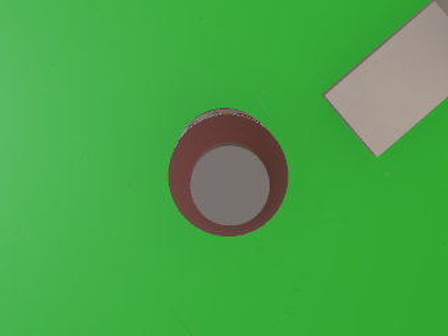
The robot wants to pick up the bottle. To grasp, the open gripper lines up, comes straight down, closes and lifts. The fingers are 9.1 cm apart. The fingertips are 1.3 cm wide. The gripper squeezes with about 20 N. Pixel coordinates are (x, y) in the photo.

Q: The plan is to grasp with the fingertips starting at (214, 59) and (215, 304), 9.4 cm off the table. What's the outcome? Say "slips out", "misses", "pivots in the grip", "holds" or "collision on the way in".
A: holds
